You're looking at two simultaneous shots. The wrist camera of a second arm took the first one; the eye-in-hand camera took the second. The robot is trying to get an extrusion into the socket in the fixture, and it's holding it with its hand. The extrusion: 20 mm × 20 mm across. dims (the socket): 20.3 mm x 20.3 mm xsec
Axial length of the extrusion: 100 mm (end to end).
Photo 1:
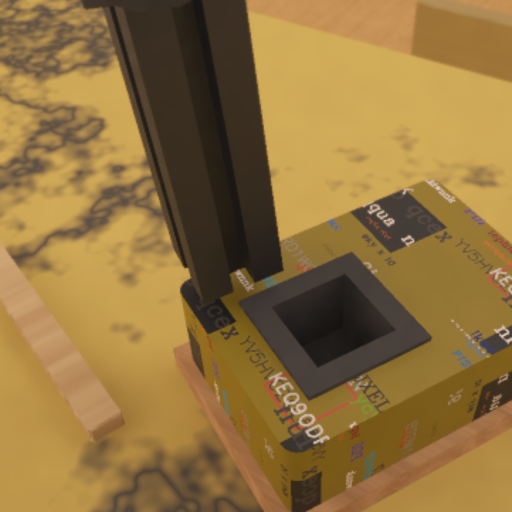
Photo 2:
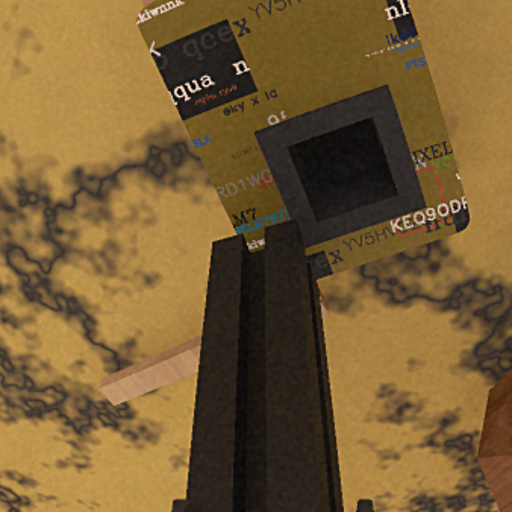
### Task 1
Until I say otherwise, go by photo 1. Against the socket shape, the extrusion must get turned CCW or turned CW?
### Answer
CCW
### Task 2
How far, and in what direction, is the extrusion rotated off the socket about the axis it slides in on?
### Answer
4 degrees clockwise
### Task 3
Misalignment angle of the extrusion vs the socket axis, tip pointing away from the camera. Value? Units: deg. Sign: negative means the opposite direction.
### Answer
+2
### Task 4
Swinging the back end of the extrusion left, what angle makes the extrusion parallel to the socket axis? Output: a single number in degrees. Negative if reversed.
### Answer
-4
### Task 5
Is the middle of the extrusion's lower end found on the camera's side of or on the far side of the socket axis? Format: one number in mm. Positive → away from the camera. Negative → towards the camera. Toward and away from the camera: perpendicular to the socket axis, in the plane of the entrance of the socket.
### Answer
+15.1
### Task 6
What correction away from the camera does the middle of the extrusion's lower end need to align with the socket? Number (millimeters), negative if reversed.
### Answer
-15.1
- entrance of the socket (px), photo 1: (332, 318)
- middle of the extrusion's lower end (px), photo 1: (227, 259)
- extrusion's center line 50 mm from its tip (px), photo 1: (186, 75)
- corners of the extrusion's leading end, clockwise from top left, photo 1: (173, 249), (248, 219), (283, 270), (204, 304)
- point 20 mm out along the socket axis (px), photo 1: (334, 255)
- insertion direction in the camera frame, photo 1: [0.06, 0.67, 0.74]
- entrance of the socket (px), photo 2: (344, 171)
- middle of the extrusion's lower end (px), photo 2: (266, 264)
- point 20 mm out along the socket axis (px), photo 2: (353, 209)
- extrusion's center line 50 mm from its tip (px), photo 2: (269, 429)
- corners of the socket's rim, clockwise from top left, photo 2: (286, 147), (372, 116), (398, 194), (317, 222)
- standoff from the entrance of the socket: 5.1 mm
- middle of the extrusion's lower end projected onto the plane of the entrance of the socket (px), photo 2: (267, 253)
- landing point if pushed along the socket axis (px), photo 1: (229, 274)
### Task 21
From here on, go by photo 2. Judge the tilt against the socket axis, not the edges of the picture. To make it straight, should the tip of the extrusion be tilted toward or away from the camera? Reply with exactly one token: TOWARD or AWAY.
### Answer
AWAY
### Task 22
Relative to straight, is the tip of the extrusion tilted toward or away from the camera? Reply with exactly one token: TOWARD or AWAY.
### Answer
TOWARD
